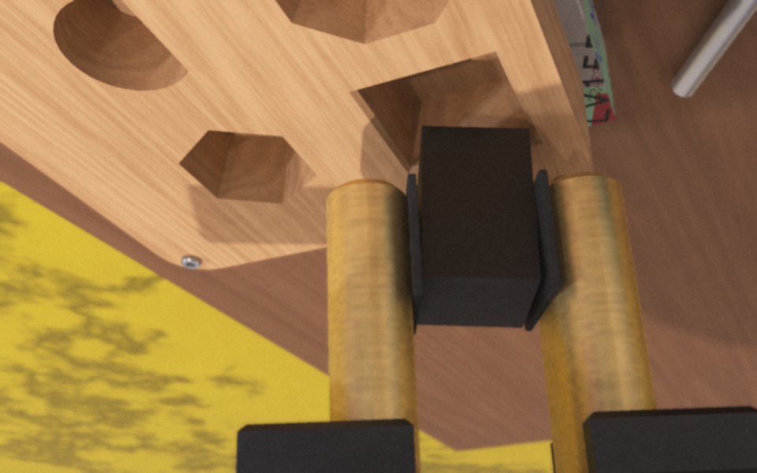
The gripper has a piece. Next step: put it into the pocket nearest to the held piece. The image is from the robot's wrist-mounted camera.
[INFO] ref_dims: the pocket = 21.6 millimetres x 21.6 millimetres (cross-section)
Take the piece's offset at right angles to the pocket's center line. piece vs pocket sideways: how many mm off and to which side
3.1 mm, right
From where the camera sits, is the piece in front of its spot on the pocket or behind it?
behind
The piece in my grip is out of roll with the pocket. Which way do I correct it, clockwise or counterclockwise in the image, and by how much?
Counterclockwise, by 24°.
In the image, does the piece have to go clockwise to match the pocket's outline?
No.
